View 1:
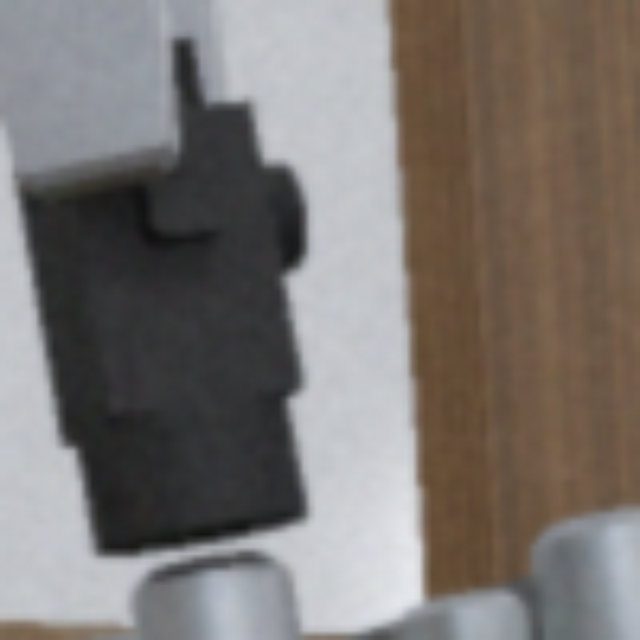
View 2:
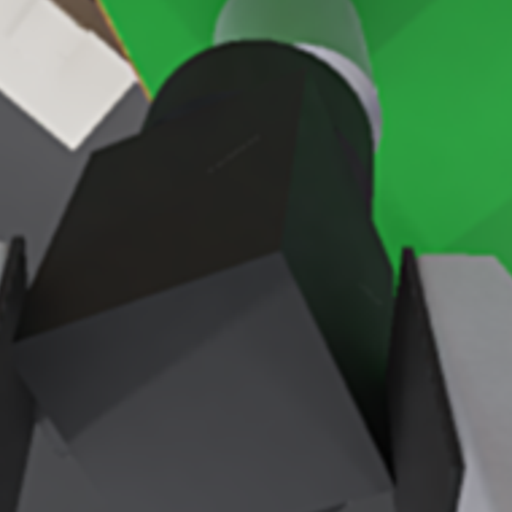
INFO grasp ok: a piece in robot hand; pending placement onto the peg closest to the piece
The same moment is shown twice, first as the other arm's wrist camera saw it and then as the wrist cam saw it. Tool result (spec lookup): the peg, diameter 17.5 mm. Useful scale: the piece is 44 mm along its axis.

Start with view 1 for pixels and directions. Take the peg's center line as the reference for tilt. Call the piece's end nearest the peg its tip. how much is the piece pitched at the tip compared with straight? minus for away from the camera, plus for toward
-6°
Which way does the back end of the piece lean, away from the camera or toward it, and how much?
Toward the camera, 6 degrees.
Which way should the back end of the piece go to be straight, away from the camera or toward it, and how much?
Away from the camera, 6 degrees.
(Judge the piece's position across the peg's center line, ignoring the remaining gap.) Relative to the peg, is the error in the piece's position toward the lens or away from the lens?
Toward the lens
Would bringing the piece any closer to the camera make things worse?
Yes
